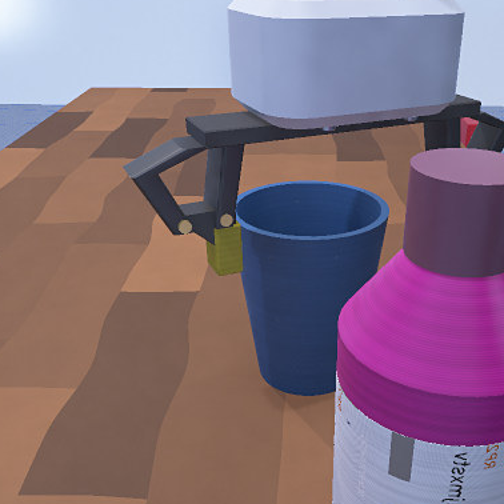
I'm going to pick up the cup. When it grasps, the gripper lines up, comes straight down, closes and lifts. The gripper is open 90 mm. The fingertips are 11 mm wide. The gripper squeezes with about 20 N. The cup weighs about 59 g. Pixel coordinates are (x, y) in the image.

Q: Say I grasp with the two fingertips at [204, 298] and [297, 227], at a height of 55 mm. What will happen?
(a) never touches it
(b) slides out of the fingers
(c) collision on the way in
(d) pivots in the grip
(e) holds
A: b
